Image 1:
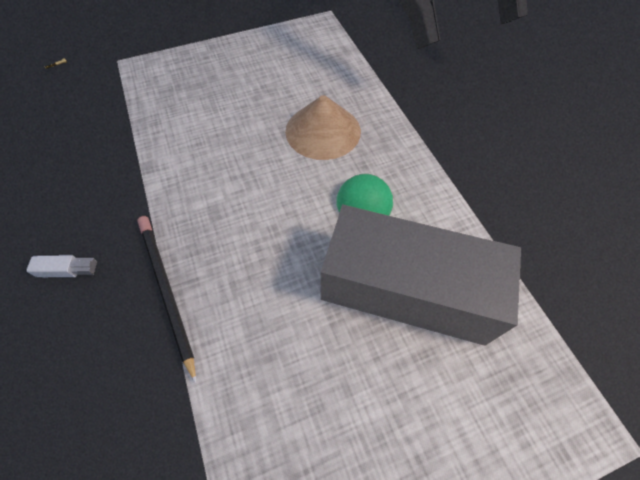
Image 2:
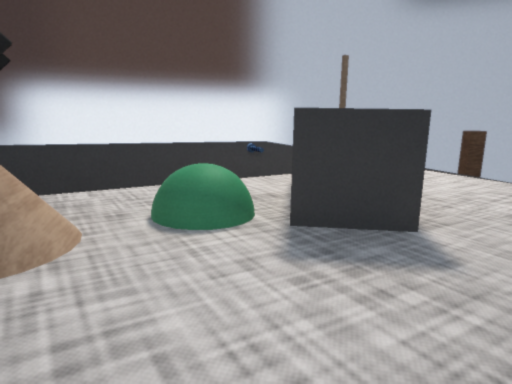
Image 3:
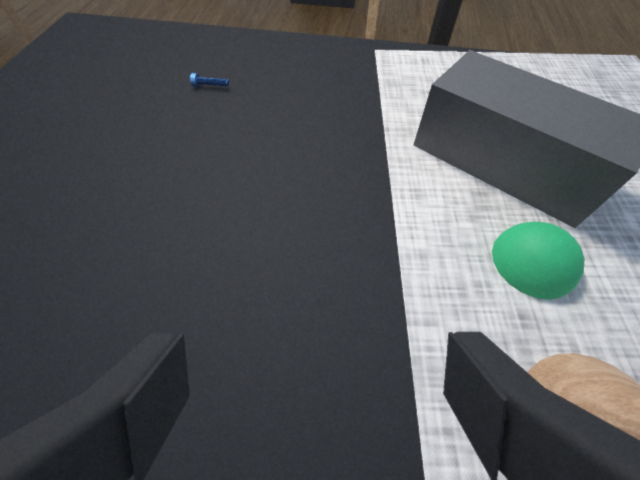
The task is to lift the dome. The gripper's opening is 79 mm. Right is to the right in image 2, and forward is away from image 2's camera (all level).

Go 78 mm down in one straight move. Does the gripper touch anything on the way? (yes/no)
yes
